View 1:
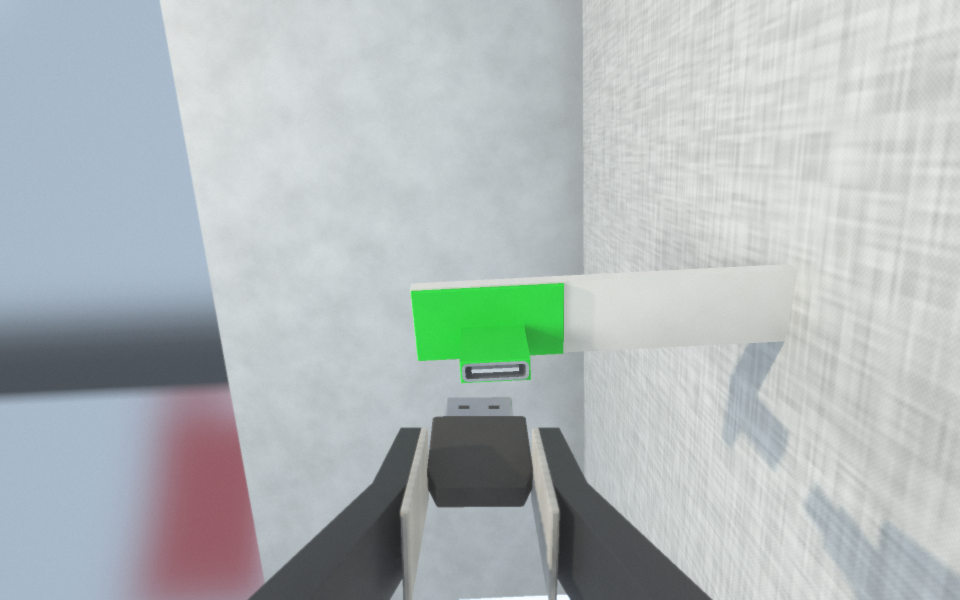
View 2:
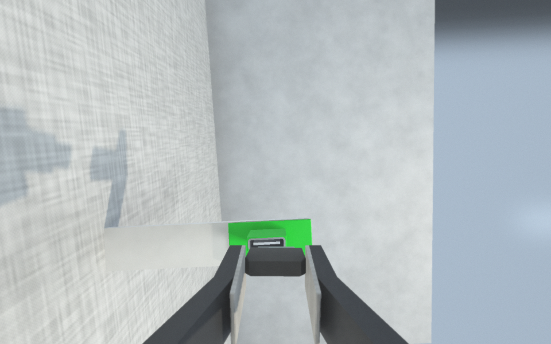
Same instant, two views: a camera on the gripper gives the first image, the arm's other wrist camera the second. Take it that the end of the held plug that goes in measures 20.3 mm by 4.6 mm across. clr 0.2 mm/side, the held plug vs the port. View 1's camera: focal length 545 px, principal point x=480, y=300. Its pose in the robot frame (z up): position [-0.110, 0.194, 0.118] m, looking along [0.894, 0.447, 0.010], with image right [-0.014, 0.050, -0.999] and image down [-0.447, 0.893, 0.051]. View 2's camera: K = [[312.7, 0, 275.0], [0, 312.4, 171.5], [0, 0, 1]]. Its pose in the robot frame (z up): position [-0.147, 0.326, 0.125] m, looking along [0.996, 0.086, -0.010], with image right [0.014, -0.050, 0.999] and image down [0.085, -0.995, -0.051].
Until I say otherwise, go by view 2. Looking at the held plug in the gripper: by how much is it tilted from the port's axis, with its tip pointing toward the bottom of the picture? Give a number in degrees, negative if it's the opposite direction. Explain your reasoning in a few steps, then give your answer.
Tip at x=276, y=250
30 mm back along its center line: x=275, y=263
If it were straight, that would be at x=275, y=266
The difference has a component of 2.6 px toward the top of the picture
At about 2.23 px/mm, that's 2.6 / 2.23 = 1.2 mm
Its tail end leans asin(1.2 / 30) = 2° that way, so its tip points toward the bottom of the picture
Answer: 2
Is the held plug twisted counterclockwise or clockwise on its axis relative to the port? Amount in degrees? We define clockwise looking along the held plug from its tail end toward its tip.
Clockwise, 3 deg
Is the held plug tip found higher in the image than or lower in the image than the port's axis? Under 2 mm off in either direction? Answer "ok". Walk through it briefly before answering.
Tip at x=276, y=250, port at x=266, y=243
Gap along the axis ≈ 18.8 mm
Pushed straight in, it lands at x=276, y=243
Its miss has a component of 0.4 px toward the top of the picture
Scale that way ≈ 1.65 px/mm
Offset = 0.4 / 1.65 = 0.2 mm
Answer: ok
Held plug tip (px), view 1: x=478, y=403
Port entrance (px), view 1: x=495, y=371
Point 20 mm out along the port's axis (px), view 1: x=497, y=404
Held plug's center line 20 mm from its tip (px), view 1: x=479, y=445
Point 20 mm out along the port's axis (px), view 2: x=265, y=251
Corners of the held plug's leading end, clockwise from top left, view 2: x=257, y=246, x=294, y=246, x=294, y=254, x=257, y=254
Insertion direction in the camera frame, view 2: [0.01, 0.02, 1.00]
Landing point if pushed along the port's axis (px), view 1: x=478, y=372
